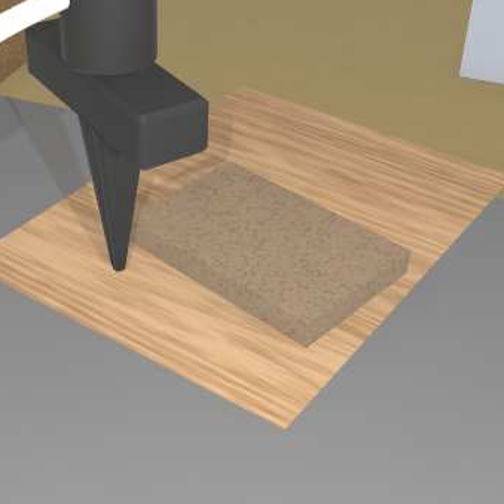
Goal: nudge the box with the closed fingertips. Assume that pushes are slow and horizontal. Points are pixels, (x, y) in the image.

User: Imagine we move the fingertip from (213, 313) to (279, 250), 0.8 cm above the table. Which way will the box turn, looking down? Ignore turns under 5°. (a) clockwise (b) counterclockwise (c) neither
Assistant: b
